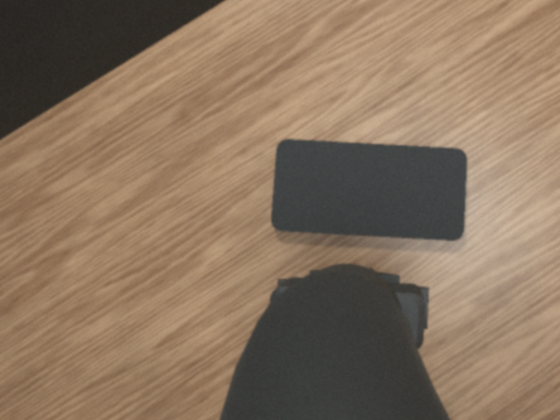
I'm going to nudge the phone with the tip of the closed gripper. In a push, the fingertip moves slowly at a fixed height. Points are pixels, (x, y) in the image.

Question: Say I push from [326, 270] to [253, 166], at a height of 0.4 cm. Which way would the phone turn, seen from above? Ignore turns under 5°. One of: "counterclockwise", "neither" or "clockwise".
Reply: clockwise
